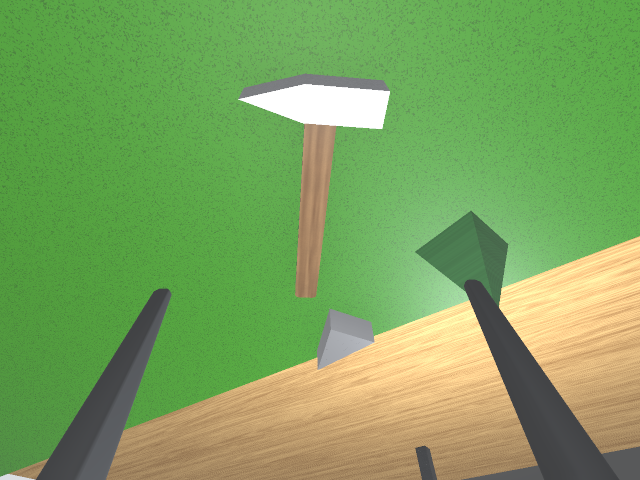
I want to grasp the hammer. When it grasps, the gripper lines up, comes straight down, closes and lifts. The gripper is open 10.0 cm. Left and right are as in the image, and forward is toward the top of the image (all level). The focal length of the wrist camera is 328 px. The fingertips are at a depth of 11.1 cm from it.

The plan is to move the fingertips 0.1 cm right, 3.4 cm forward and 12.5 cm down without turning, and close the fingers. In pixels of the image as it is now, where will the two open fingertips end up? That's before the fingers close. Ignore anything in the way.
(225, 80) and (403, 76)

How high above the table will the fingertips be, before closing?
1.0 cm

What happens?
It slips out as the fingers close.
